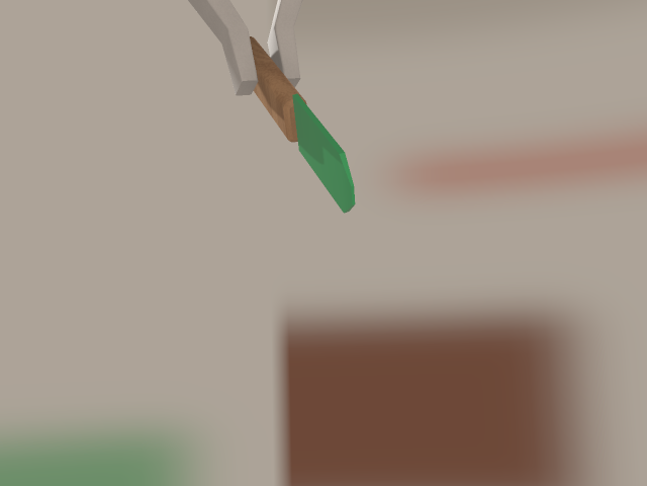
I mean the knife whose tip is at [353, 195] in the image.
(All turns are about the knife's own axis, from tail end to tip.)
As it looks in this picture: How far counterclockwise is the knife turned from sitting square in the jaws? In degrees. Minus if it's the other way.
11

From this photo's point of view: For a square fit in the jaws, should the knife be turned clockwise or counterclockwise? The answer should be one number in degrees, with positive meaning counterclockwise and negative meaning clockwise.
-11
